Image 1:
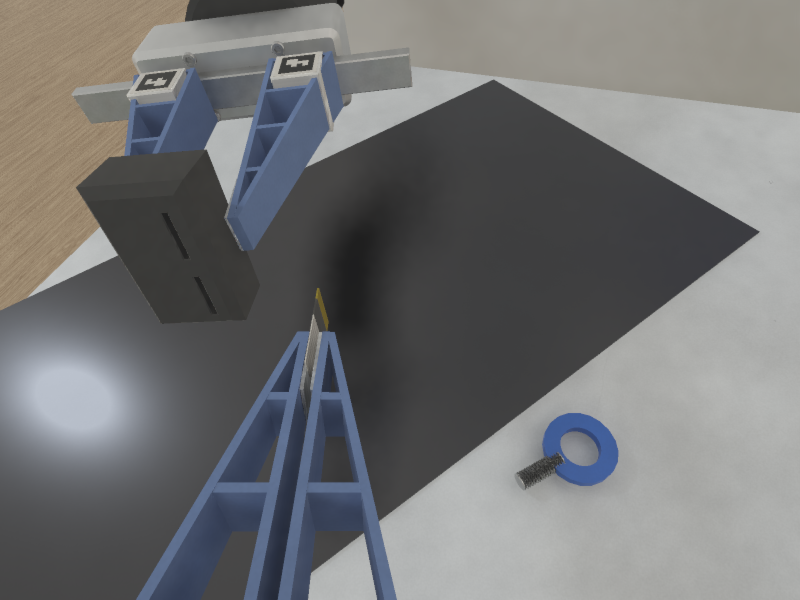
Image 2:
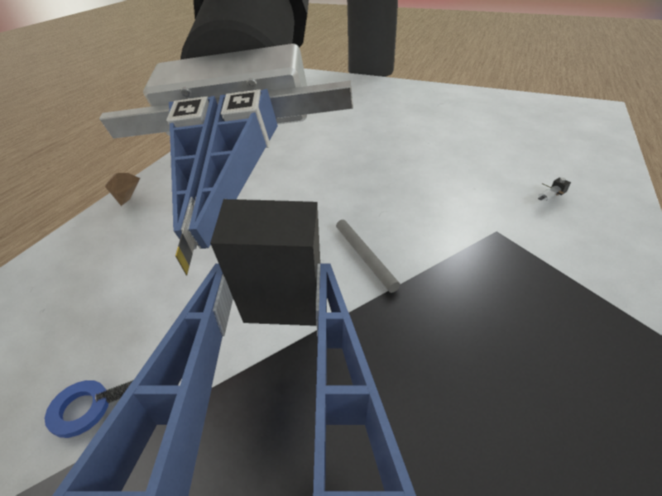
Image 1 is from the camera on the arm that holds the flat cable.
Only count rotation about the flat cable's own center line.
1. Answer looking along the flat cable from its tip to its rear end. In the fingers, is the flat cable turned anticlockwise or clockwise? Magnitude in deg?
7.1° clockwise

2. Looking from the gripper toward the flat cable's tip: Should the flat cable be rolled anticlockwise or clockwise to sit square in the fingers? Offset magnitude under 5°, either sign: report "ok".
Clockwise

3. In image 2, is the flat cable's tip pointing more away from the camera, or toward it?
Toward

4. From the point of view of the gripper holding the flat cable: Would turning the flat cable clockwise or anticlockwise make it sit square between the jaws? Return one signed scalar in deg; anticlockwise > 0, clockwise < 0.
-7.1
